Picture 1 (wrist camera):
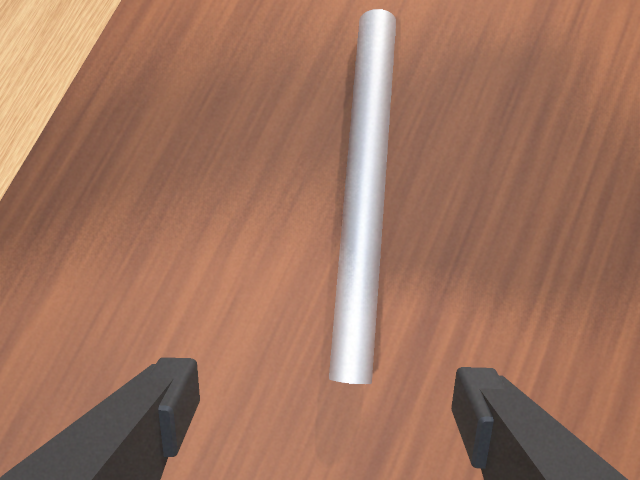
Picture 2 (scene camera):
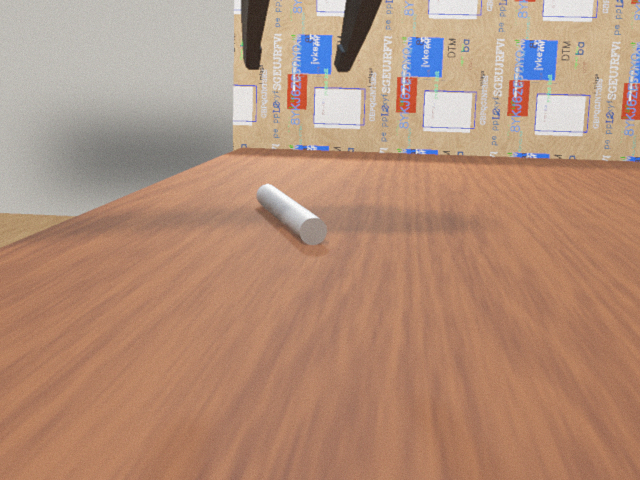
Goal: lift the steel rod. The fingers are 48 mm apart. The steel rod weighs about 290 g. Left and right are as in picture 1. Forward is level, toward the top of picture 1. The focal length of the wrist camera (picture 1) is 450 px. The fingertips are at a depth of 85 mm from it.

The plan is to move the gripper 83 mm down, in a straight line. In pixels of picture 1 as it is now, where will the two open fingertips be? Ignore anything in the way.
(261, 354) and (391, 359)

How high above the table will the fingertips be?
24 mm

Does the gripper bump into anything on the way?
No.
